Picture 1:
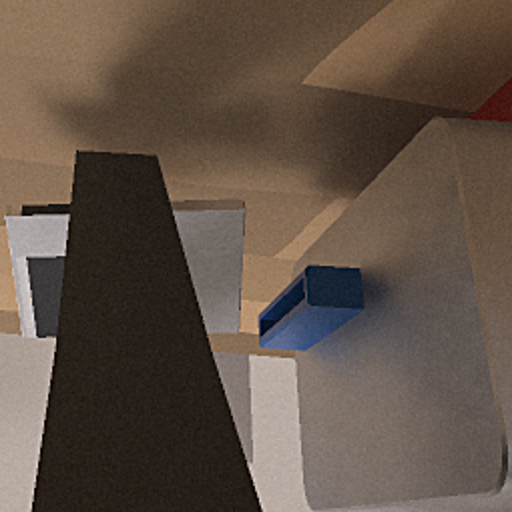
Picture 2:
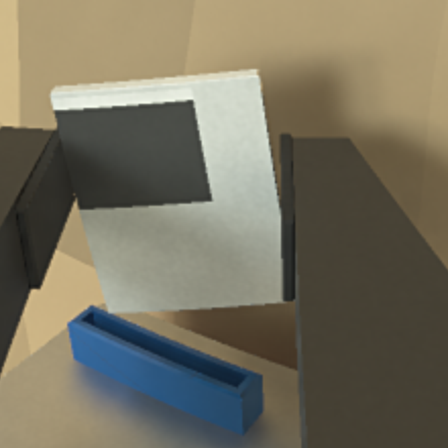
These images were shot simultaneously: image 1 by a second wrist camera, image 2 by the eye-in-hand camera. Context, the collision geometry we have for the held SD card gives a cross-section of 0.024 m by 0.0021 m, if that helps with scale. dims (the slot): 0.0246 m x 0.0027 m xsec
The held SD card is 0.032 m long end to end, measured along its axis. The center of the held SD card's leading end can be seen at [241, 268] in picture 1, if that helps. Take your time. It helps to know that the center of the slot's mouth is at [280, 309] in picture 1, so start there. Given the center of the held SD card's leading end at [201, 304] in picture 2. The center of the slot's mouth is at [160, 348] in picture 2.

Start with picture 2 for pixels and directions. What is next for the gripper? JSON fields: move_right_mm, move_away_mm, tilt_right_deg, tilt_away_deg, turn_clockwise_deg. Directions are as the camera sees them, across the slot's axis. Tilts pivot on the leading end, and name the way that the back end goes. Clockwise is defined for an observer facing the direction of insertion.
{"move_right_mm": -5.7, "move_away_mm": -1.2, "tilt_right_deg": 8, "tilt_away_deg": -1, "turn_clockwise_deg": 29}
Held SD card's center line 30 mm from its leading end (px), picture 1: [28, 274]
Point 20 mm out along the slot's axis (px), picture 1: [140, 300]
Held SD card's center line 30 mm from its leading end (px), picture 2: [156, 97]
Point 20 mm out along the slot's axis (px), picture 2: [148, 224]
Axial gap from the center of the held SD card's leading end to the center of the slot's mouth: 6.2 mm
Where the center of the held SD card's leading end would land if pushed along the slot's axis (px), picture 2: [203, 340]
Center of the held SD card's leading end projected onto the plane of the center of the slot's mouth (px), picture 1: [285, 271]
